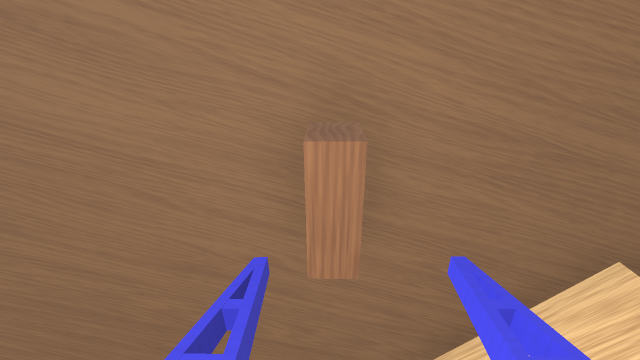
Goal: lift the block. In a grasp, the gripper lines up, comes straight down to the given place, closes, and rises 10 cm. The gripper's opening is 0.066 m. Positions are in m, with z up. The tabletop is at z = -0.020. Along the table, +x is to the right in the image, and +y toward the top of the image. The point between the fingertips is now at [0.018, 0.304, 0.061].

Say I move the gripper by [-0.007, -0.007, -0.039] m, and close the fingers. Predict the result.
The fingers miss it, and close on air.

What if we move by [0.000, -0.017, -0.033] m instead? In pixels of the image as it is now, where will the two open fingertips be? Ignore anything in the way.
[282, 245] and [416, 244]

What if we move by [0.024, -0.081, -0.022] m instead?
[330, 352] and [450, 353]

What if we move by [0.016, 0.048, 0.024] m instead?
[304, 173] and [609, 169]

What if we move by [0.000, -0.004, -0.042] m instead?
[284, 213] and [415, 212]

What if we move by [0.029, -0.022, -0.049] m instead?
[339, 236] and [460, 235]

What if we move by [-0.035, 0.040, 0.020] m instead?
[104, 190] and [367, 187]

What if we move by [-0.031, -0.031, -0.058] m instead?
[239, 239] and [348, 238]
